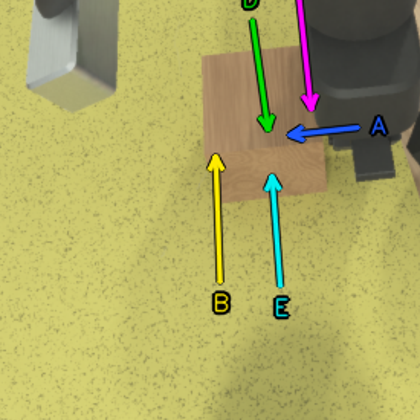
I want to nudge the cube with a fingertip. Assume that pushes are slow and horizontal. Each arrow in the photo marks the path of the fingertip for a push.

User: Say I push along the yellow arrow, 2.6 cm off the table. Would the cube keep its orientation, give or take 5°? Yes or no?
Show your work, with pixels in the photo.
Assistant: The push goes from (220, 281) to (215, 156).
In the photo, it goes mostly up.
The center of mass is at (265, 125).
The push's line passes left of the center of mass.
Pushing up, left of the center of mass, turns it clockwise.
Answer: No
